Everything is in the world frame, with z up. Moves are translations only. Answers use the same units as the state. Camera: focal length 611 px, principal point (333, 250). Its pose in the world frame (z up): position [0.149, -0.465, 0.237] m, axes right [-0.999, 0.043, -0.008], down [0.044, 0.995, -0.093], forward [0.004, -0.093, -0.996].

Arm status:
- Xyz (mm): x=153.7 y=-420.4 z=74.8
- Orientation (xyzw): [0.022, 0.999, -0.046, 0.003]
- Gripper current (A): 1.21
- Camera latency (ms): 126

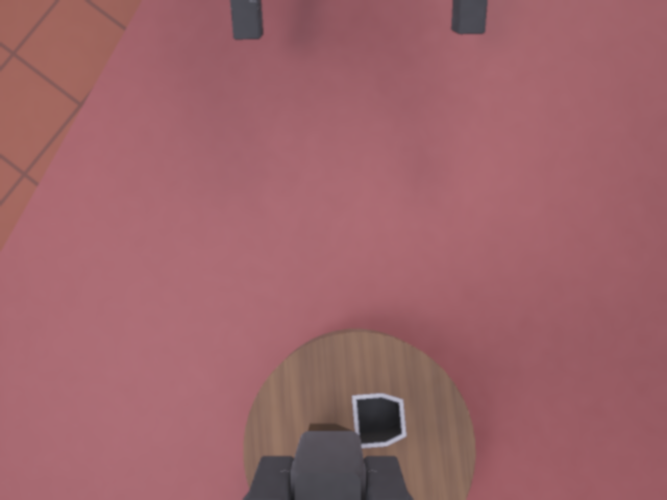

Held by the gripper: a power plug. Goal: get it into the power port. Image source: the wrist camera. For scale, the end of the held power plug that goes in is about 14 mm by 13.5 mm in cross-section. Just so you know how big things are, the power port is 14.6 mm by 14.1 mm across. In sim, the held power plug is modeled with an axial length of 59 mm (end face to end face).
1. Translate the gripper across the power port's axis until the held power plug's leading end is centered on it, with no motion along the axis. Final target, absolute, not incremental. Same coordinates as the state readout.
x=137.6 y=-427.2 z=74.8
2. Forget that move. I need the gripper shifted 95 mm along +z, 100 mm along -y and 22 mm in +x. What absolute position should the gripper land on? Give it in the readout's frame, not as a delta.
x=175.7 y=-520.4 z=169.8
